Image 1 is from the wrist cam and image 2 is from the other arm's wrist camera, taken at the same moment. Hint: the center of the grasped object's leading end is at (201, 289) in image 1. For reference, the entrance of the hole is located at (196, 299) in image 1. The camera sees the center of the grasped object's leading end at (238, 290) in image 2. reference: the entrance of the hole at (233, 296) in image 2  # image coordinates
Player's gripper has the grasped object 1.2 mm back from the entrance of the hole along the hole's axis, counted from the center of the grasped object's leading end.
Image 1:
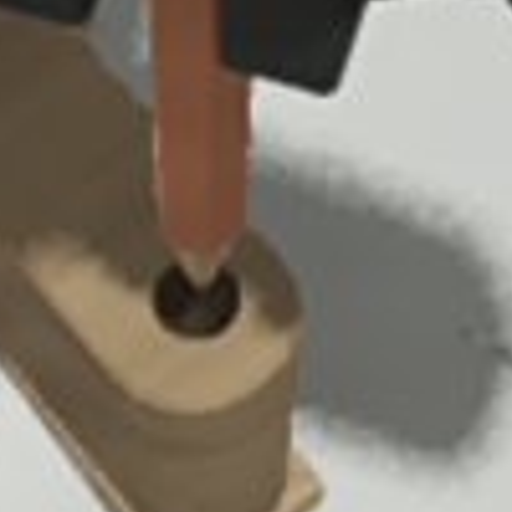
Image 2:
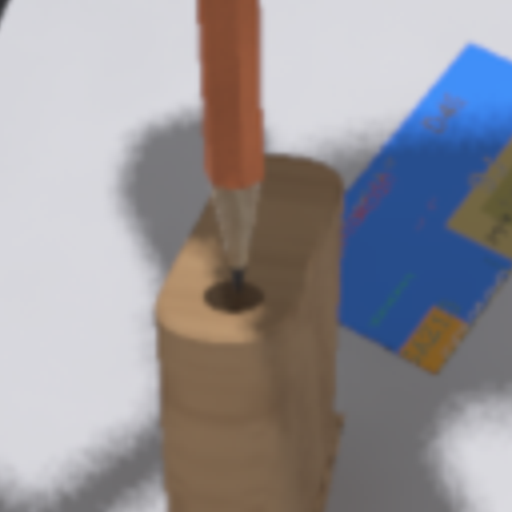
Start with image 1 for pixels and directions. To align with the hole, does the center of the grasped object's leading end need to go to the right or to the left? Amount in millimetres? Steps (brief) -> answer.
Leading end at (201, 289), hole at (196, 299)
Gap along the axis ≈ 1.2 mm
Pushed straight in, it lands at (201, 294)
Its miss has a component of 5.5 px to the right
Scale that way ≈ 9.39 px/mm
Offset = 5.5 / 9.39 = 0.6 mm
So: left, 0.6 mm
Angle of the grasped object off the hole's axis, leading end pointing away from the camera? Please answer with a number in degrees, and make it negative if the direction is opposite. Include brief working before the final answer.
If it were straight, the grasped object would be seen about 23° from end-on
It's seen about 21° from end-on
Its back end leans 23 - 21 = 2° nearer to the camera, so its leading end points further from the camera
So: +2
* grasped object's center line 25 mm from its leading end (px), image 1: (201, 195)
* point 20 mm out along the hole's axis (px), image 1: (191, 219)
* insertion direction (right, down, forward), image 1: [0.02, 0.27, 0.96]
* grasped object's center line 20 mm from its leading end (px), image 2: (234, 176)
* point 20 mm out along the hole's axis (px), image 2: (231, 180)
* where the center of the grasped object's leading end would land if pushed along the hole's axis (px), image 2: (238, 297)
